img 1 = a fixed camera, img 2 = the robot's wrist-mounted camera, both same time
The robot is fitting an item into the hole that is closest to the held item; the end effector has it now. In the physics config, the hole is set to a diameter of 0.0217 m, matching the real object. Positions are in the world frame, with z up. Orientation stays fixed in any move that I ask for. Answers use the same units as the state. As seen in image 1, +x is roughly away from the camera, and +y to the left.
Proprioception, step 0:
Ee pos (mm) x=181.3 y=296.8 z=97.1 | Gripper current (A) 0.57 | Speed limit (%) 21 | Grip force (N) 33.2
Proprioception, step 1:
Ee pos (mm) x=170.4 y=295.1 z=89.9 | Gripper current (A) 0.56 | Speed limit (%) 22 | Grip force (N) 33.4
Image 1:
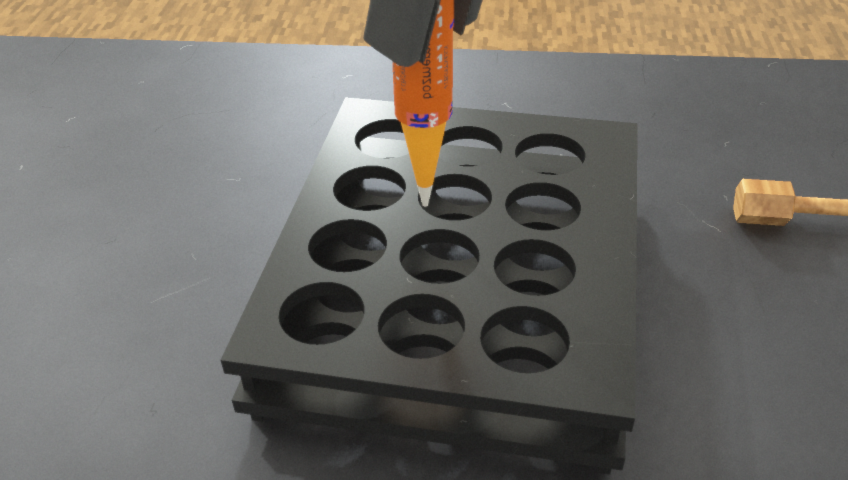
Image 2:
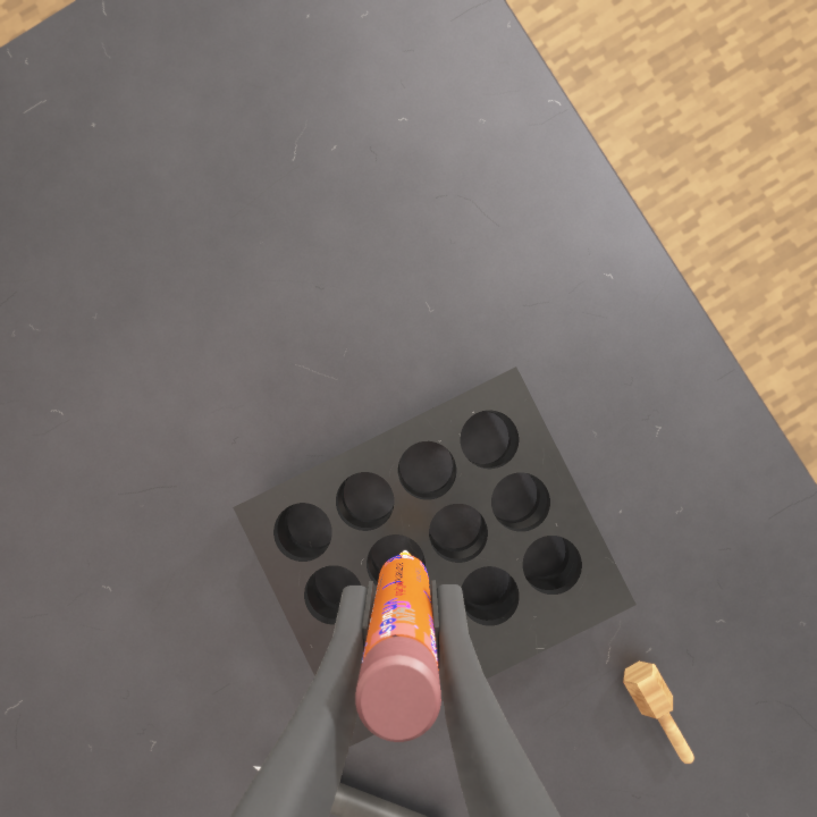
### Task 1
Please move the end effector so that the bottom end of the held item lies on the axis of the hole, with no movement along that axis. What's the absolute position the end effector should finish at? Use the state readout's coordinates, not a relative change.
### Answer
x=163.0 y=291.6 z=89.9

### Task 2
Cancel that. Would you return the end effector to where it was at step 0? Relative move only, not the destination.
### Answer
x=10.9 y=1.7 z=7.2
